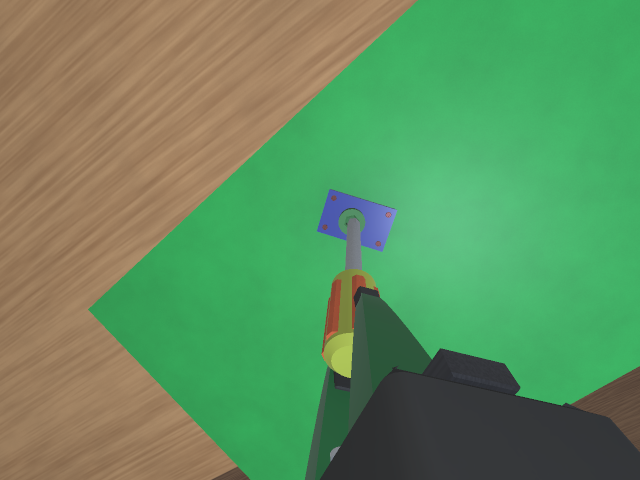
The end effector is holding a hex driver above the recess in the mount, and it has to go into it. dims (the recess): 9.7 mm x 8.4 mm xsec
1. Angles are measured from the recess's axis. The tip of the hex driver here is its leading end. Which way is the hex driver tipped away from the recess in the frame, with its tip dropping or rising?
rising
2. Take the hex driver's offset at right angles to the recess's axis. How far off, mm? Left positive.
-1.3 mm
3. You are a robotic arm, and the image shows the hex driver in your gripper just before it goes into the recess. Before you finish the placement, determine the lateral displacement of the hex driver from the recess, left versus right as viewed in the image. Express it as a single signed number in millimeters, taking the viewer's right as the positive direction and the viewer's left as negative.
+1.3 mm
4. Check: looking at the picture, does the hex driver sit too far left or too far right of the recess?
Too far right
